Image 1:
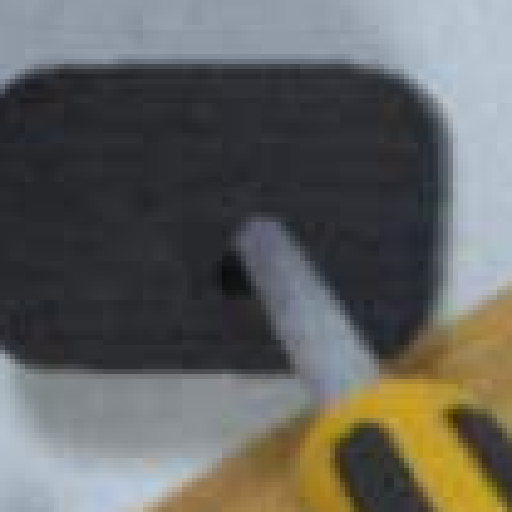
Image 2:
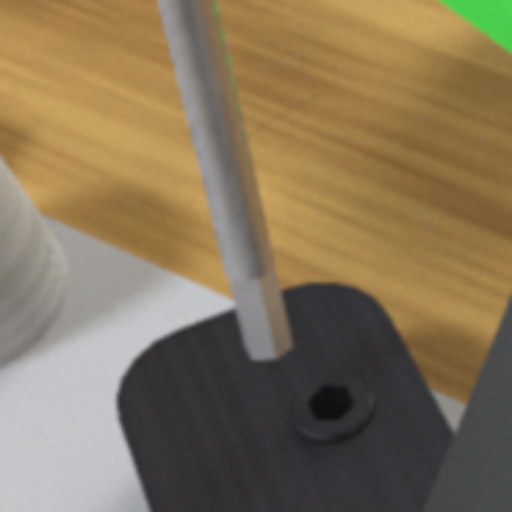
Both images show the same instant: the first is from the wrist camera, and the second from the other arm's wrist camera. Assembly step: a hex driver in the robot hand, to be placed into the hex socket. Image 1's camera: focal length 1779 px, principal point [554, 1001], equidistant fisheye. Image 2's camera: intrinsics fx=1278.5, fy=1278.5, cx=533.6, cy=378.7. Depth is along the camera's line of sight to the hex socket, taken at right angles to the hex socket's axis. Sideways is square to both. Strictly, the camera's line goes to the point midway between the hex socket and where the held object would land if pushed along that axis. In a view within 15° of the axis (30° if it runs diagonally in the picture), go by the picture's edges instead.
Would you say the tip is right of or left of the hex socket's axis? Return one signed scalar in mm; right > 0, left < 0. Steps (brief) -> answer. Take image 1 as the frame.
Tip at [261, 240], hex socket at [239, 274]
Gap along the axis ≈ 7.7 mm
Pushed straight in, it lands at [276, 235]
Its miss has a component of 38.1 px right
Scale that way ≈ 9.82 px/mm
Offset = 38.1 / 9.82 = 3.9 mm
Answer: 3.9
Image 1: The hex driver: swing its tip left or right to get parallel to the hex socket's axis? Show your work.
Tip at [261, 240]
50 mm back along its center line: [336, 368]
If it were straight, that would be at [127, 293]
The difference has a component of 197.9 px right
At about 14.11 px/mm, that's 197.9 / 14.11 = 14.0 mm
Its rear end leans asin(14.0 / 50) = 16° that way, so its tip points left
Answer: Right
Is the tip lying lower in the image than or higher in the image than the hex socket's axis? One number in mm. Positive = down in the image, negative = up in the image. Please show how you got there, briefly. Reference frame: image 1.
Tip at [261, 240], hex socket at [239, 274]
Gap along the axis ≈ 7.7 mm
Pushed straight in, it lands at [276, 235]
Its miss has a component of 37.9 px up in the image
Scale that way ≈ 9.72 px/mm
Offset = 37.9 / 9.72 = 3.9 mm
Answer: -3.9
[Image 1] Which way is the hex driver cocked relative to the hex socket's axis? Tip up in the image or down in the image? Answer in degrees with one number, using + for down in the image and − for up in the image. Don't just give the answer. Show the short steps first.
Tip at [261, 240]
50 mm back along its center line: [336, 368]
If it were straight, that would be at [127, 293]
The difference has a component of 88.1 px down in the image
At about 14.04 px/mm, that's 88.1 / 14.04 = 6.3 mm
Its rear end leans asin(6.3 / 50) = 7° that way, so its tip points up in the image
Answer: -7
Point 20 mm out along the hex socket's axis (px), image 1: [195, 294]
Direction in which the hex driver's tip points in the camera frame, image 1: [-0.25, -0.57, 0.78]
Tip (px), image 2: [269, 349]
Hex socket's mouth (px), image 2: [331, 402]
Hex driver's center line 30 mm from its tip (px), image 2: [206, 80]
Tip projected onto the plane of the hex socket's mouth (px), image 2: [285, 393]
